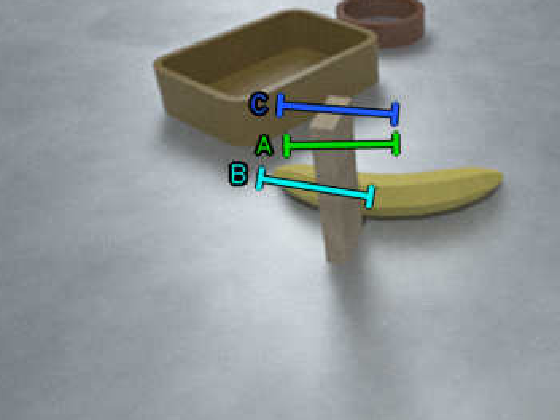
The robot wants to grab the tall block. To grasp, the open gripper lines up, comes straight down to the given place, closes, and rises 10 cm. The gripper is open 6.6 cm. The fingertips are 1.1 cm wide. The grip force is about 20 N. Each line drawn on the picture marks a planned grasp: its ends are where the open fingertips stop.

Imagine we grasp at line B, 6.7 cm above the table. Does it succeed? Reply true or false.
false
